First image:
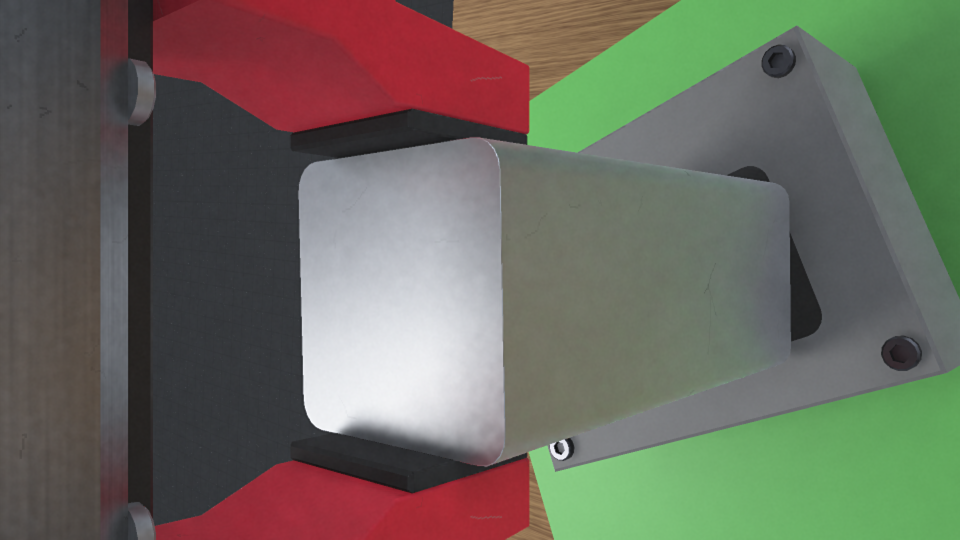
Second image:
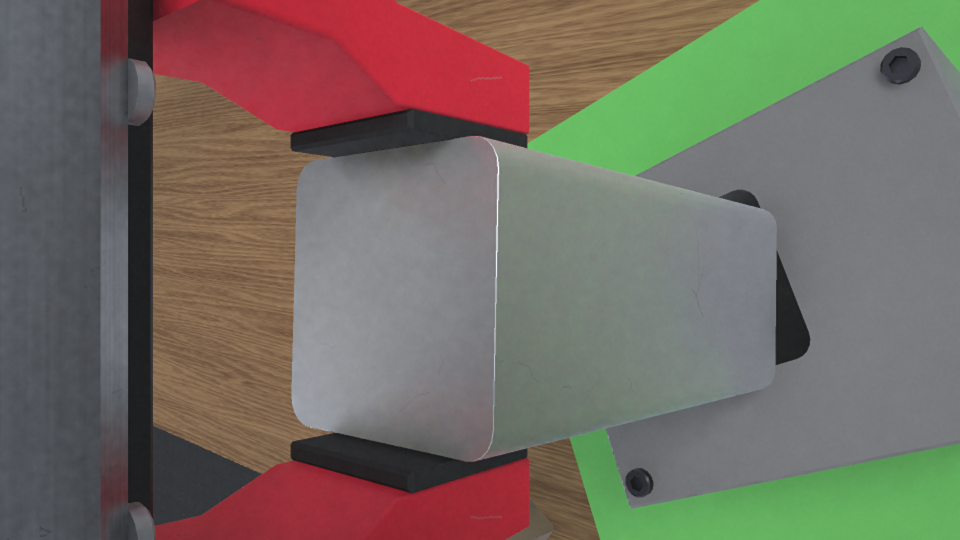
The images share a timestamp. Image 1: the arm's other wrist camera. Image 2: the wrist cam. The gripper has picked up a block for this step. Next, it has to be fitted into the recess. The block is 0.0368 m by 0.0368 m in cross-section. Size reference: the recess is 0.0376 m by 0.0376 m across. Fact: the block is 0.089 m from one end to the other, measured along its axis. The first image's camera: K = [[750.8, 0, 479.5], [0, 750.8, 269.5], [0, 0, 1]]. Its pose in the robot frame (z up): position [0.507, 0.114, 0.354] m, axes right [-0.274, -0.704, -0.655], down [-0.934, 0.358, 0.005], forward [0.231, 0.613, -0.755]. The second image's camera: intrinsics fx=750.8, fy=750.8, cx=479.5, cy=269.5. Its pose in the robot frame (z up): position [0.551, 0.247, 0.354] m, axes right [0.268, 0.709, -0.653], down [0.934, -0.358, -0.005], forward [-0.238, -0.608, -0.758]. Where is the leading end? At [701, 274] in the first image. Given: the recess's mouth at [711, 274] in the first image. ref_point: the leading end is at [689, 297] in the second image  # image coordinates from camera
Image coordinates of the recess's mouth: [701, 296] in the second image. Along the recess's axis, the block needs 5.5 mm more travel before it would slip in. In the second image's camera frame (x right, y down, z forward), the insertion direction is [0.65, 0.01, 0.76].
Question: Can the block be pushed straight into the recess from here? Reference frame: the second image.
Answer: No. Twist the block 21 degrees counterclockwise, as seen from its back end. Then push it straight in.
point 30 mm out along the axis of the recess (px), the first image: [644, 276]
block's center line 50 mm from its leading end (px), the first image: [567, 285]
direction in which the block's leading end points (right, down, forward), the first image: [0.66, -0.03, 0.75]
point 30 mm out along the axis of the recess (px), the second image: [634, 299]
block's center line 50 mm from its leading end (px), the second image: [557, 296]
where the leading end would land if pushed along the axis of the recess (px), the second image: [700, 296]
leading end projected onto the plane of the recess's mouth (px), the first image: [712, 274]
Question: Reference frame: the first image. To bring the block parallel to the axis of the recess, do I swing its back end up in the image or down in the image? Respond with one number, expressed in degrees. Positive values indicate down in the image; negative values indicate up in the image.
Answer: -1
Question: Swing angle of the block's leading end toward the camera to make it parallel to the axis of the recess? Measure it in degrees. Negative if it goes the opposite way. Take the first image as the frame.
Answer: 0
